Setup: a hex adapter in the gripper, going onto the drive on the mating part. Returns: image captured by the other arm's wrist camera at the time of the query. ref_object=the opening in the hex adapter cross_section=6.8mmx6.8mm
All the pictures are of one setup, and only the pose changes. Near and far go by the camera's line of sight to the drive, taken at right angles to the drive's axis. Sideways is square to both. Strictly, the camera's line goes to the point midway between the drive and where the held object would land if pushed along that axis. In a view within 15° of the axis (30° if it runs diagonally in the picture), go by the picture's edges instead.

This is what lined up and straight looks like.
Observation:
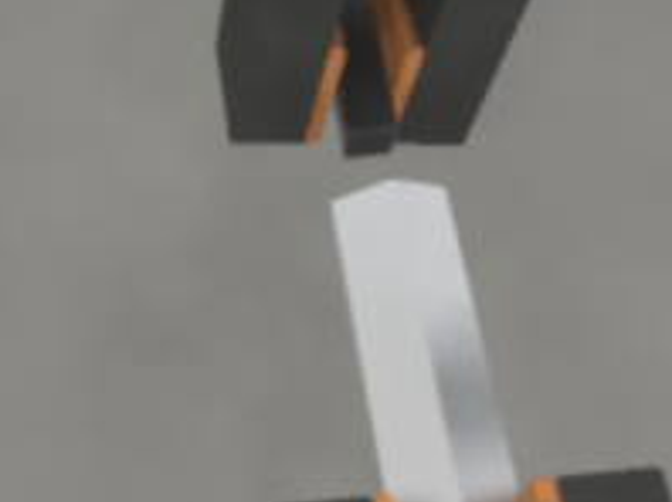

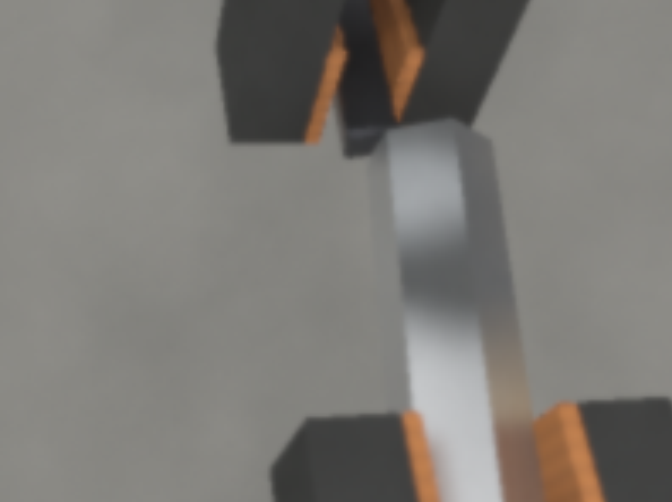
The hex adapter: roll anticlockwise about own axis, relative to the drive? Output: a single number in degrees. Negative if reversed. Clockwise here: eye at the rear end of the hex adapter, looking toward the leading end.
-14

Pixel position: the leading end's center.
(427, 149)

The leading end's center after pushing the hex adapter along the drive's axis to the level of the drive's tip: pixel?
(425, 139)

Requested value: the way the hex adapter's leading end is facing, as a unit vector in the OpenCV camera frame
[0.03, -0.90, 0.43]

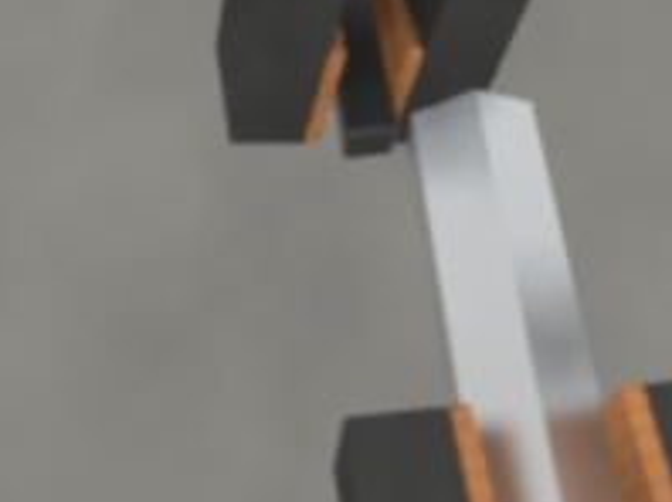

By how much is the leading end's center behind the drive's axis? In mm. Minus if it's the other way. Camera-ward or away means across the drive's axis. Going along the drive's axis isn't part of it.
-3.7

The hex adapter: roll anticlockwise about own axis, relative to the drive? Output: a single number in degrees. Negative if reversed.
2

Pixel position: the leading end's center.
(465, 124)

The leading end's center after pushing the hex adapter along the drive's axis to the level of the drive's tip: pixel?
(461, 107)

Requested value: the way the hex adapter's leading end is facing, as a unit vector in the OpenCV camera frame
[-0.02, -0.90, 0.43]

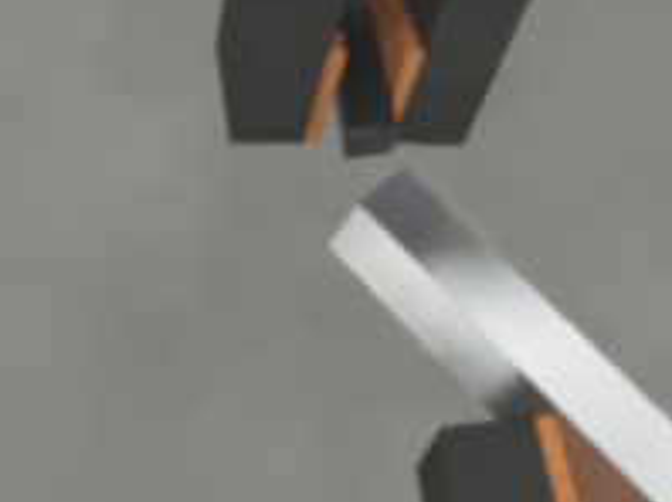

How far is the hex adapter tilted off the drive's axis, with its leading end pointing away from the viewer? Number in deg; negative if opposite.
-12

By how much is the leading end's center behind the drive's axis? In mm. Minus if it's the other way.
2.9

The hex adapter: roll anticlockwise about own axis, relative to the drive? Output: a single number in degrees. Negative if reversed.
-31

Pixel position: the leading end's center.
(372, 207)

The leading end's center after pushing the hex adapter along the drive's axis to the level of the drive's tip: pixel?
(362, 159)

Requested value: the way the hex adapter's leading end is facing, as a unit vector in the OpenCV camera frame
[-0.62, -0.71, 0.34]

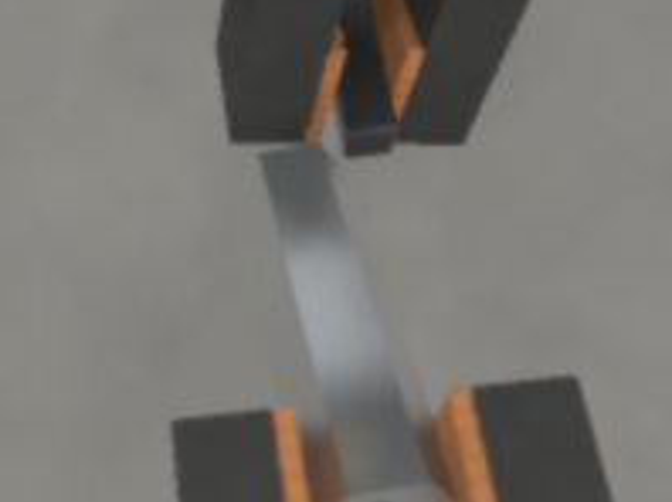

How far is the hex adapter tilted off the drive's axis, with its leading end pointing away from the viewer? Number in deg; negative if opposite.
14

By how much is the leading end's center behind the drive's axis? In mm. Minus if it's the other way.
1.7

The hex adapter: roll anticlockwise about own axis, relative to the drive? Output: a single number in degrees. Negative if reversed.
-30

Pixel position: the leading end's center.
(289, 182)

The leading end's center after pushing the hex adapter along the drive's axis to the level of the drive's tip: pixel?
(286, 169)

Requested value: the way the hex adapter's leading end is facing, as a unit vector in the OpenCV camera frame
[-0.10, -0.75, 0.65]

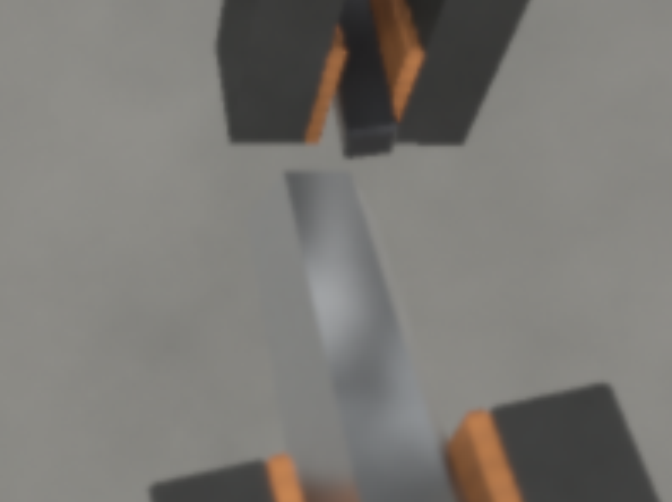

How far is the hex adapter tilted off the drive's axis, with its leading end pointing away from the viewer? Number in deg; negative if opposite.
24

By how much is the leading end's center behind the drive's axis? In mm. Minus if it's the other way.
-4.7

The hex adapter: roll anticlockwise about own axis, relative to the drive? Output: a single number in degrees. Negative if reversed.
21

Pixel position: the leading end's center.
(309, 215)

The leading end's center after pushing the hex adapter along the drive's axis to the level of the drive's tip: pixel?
(297, 141)

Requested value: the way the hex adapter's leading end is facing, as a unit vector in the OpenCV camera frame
[-0.02, -0.65, 0.76]

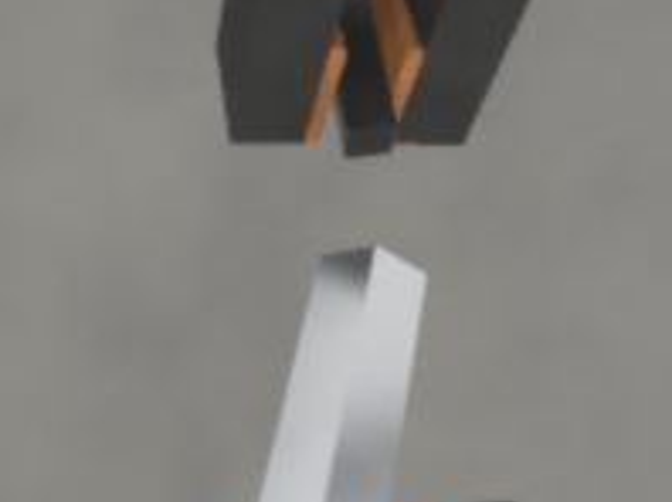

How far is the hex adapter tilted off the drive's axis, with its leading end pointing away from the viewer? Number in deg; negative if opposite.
19

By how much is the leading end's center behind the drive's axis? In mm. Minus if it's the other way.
10.4

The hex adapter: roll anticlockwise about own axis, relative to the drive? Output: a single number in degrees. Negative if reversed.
-2

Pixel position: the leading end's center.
(369, 281)

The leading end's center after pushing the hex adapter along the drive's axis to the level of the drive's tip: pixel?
(351, 190)

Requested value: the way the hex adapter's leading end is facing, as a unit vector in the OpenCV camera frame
[0.30, -0.75, 0.59]

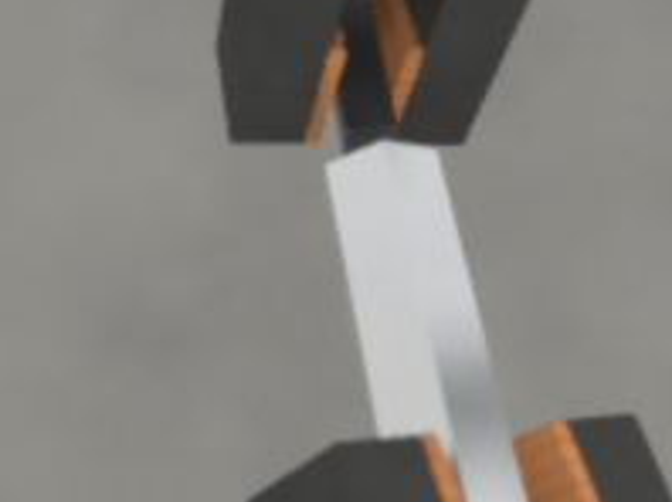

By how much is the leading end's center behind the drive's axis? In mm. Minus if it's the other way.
0.1

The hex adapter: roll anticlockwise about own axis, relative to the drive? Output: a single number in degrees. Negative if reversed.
0

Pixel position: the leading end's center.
(377, 170)

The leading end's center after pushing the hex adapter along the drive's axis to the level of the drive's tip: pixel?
(372, 146)

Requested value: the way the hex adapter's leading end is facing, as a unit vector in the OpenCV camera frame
[-0.09, -0.90, 0.43]
